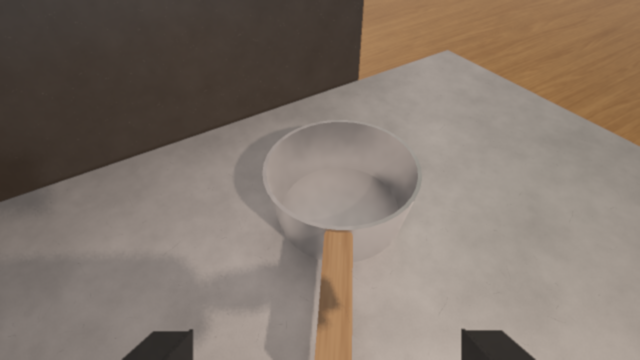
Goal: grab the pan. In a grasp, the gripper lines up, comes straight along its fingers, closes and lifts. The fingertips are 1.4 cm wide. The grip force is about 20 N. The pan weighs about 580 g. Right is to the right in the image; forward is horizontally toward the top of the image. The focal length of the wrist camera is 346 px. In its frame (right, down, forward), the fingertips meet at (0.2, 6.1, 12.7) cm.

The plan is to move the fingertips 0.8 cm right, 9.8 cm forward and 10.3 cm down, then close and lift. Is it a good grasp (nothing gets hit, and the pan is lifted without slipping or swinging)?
No.

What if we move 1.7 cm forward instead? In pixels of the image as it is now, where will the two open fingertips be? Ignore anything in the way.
(204, 303) and (448, 302)

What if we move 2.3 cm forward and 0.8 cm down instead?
(213, 297) and (441, 296)

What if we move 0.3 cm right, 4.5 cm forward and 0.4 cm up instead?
(222, 239) and (440, 238)

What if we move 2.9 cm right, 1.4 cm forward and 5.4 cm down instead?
(287, 356) and (481, 355)

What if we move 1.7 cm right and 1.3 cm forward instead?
(244, 313) and (494, 312)
